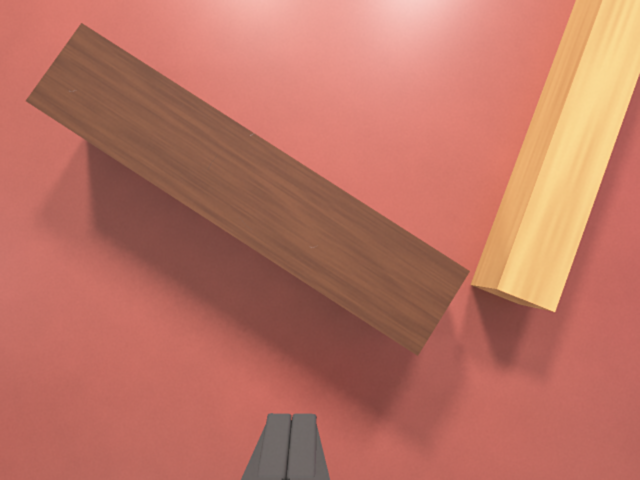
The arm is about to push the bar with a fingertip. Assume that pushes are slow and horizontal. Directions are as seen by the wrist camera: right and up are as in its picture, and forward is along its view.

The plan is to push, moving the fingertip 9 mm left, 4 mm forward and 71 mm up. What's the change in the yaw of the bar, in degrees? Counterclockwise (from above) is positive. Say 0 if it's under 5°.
13
